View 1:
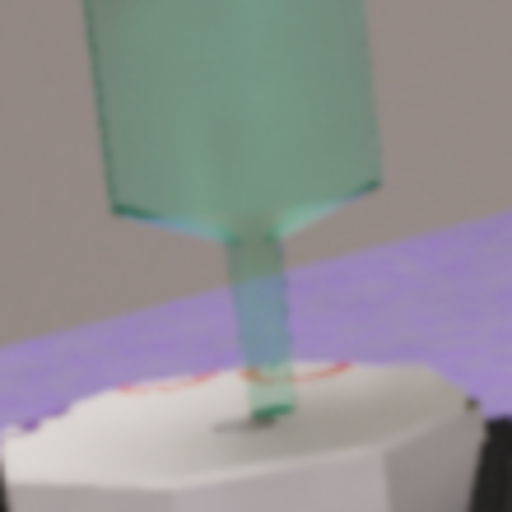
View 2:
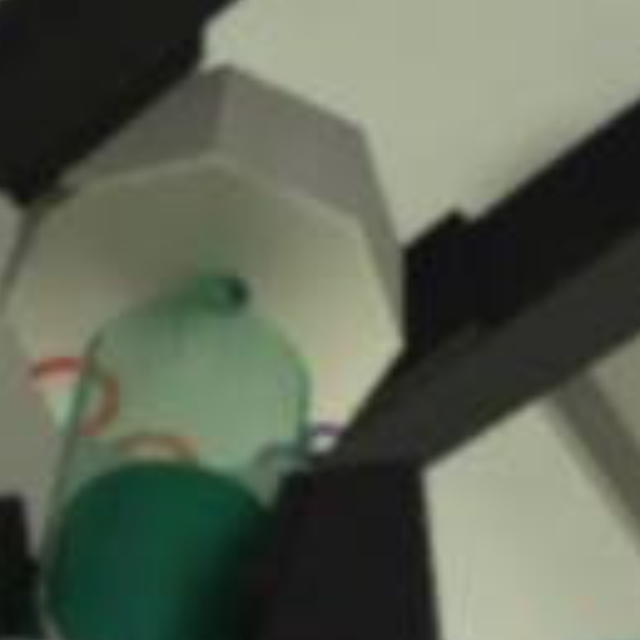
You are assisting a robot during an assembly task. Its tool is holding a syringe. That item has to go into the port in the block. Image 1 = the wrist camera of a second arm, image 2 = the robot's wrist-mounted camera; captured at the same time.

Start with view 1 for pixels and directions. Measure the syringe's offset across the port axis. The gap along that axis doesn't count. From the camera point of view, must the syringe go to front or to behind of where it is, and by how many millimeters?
To behind, 1 mm
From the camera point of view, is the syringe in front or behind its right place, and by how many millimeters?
In front, 1 mm
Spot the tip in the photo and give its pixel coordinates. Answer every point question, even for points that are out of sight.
(273, 410)
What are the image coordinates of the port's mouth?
(244, 424)
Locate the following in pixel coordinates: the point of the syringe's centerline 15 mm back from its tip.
(248, 199)
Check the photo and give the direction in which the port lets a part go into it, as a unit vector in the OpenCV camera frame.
[0.09, 0.98, 0.19]
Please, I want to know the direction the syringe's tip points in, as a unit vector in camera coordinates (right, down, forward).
[0.09, 0.98, 0.18]
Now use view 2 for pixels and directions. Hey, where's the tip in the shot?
(210, 281)
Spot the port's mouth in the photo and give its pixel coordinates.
(222, 295)
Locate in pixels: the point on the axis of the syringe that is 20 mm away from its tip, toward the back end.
(189, 426)
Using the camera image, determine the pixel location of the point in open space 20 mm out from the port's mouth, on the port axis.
(203, 440)
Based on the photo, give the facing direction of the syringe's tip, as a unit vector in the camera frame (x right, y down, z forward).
[0.00, -0.60, 0.80]
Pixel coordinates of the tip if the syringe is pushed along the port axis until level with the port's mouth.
(211, 274)
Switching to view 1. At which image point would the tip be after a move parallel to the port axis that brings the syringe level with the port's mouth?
(274, 425)
